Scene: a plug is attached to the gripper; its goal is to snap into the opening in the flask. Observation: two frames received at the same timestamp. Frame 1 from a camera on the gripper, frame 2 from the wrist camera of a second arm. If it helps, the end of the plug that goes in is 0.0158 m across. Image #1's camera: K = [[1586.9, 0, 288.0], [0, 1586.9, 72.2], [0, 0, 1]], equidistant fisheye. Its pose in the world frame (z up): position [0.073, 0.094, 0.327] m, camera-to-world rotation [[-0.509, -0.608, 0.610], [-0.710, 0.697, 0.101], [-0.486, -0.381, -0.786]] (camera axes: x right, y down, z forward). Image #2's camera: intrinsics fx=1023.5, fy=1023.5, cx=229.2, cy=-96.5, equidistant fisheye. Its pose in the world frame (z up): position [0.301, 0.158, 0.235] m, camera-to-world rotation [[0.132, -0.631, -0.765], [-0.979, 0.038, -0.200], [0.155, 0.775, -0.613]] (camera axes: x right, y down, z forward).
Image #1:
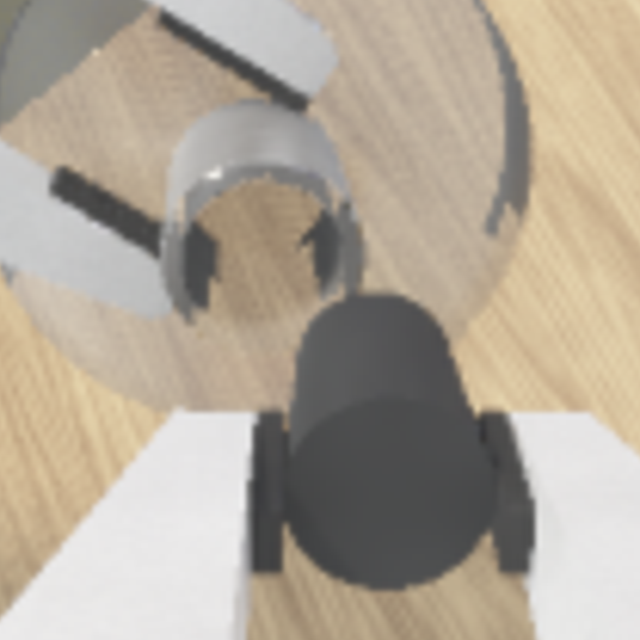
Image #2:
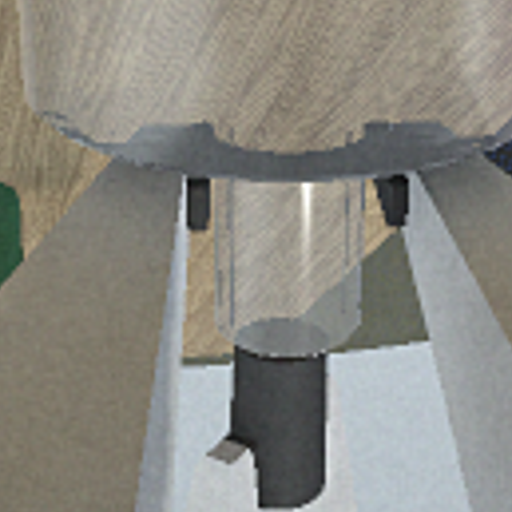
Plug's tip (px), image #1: (373, 364)
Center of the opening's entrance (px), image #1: (262, 261)
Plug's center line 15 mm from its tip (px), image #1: (381, 426)
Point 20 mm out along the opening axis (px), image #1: (268, 329)
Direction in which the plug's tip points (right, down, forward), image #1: [0.01, -0.18, 0.98]
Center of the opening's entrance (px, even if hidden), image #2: (287, 320)
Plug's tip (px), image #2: (281, 339)
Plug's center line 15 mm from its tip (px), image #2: (278, 415)
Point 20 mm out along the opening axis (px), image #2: (285, 428)
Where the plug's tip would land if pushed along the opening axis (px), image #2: (282, 279)
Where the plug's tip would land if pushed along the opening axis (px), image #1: (363, 324)

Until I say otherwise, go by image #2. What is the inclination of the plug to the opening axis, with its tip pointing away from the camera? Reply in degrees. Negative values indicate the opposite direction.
3

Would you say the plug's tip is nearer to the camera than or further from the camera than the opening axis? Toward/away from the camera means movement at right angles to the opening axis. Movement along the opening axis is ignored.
Further

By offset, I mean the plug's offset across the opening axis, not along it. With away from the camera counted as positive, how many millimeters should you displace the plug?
-12 mm
